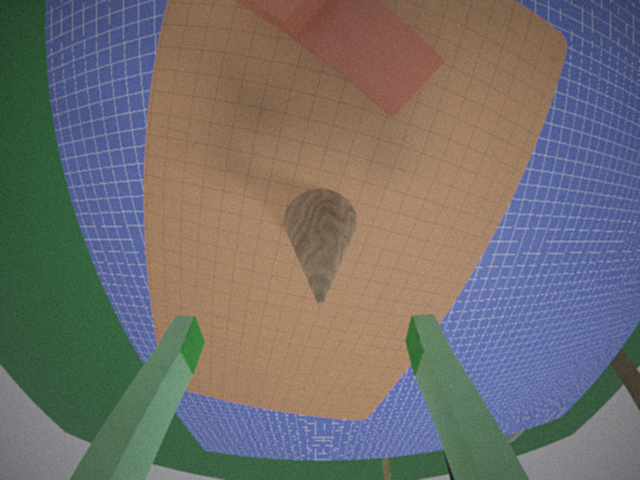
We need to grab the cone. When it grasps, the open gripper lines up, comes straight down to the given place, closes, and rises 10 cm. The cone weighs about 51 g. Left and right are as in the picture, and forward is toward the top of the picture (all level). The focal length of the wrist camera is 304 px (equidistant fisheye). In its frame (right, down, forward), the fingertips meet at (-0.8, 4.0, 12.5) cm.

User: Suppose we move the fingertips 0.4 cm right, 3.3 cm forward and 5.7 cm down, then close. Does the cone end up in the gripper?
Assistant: No

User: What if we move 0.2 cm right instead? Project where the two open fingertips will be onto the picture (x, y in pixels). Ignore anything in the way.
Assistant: (205, 330) and (413, 328)

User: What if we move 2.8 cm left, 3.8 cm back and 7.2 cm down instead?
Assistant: (206, 292) and (334, 292)

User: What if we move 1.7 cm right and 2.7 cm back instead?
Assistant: (246, 368) and (428, 363)

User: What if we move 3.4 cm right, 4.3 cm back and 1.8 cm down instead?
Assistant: (285, 360) and (441, 352)
